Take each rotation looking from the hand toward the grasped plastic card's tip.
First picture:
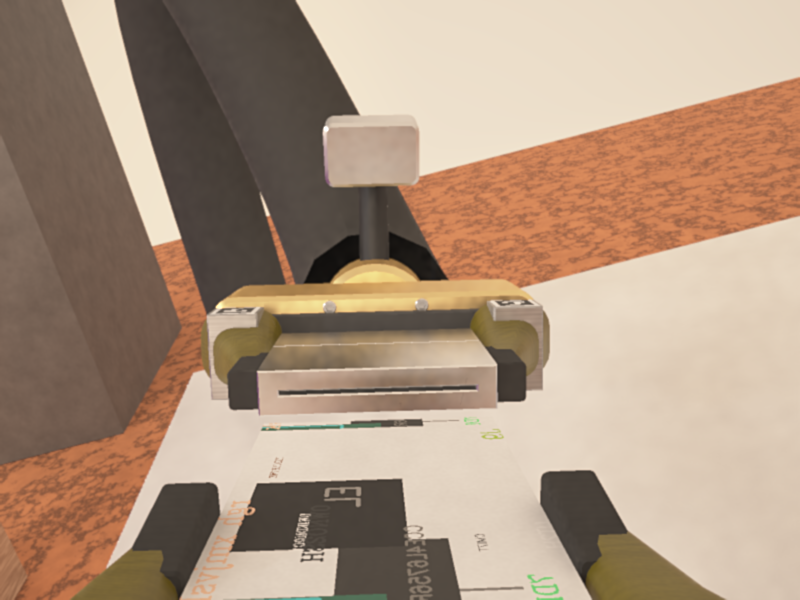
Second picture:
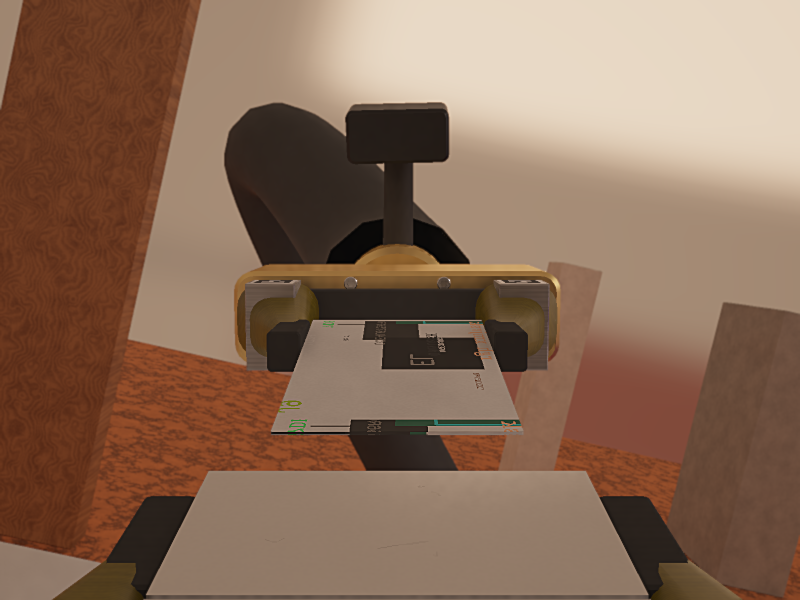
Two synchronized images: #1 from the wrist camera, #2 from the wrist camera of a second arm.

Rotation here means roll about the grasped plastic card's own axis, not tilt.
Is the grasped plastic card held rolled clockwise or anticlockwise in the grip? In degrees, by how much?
0.0 degrees
